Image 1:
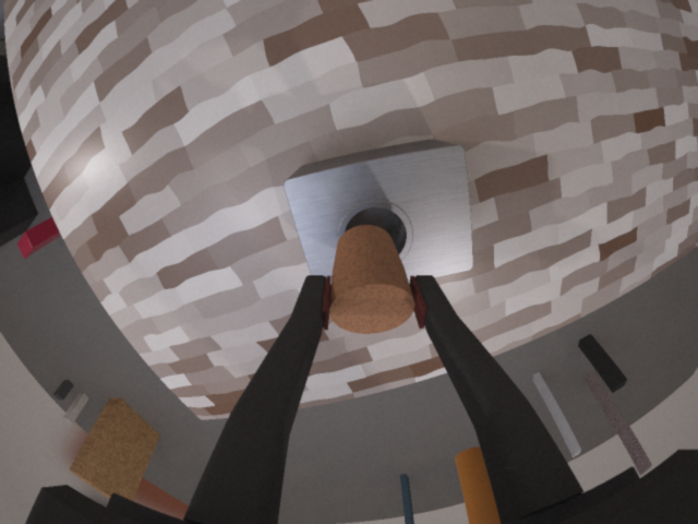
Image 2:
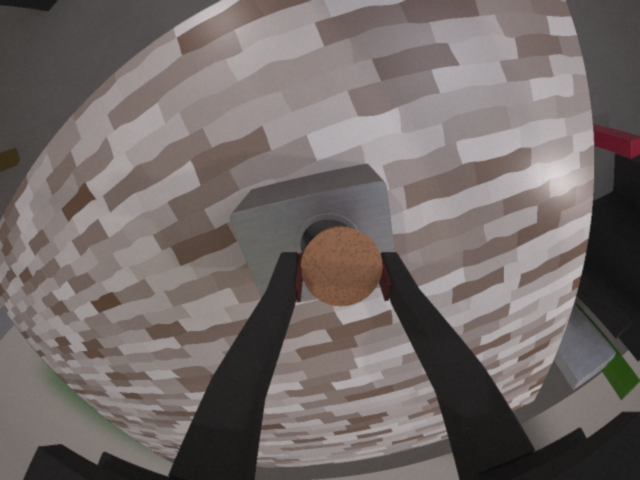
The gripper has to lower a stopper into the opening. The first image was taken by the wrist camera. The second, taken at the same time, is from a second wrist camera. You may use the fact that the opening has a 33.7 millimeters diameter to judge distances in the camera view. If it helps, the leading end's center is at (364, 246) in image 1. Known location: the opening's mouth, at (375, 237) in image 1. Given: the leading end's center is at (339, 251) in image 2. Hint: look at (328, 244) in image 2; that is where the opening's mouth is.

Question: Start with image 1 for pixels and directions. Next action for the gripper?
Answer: Swing the stopper's tail end 18.9° towards the camera, pivoting on its leading end. Shift the stopper 6 mm right. Then slide it straight in.
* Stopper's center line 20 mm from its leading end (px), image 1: (368, 276)
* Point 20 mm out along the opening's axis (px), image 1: (379, 253)
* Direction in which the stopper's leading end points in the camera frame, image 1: [-0.04, -0.71, 0.70]
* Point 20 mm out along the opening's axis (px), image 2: (329, 262)
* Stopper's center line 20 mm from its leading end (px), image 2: (340, 258)
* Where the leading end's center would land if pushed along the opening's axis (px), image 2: (338, 243)
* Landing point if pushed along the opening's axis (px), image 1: (364, 239)
